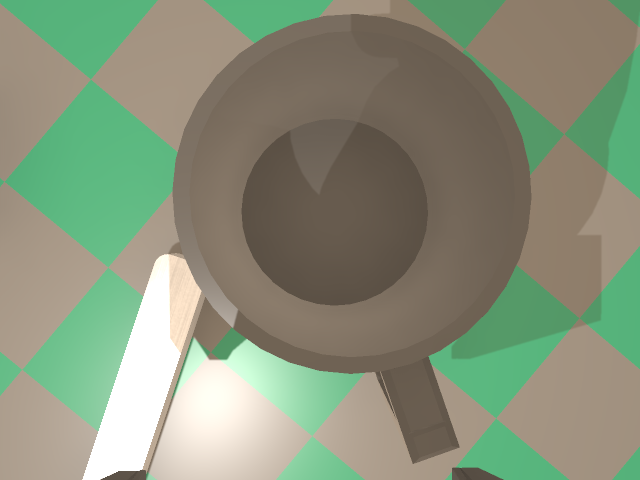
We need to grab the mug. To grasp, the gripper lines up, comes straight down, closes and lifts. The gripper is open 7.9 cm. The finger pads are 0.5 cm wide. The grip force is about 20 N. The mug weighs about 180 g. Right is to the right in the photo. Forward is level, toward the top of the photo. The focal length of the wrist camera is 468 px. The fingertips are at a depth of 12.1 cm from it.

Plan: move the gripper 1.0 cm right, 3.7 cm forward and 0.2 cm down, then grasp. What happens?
It's held firmly, and lifts cleanly.
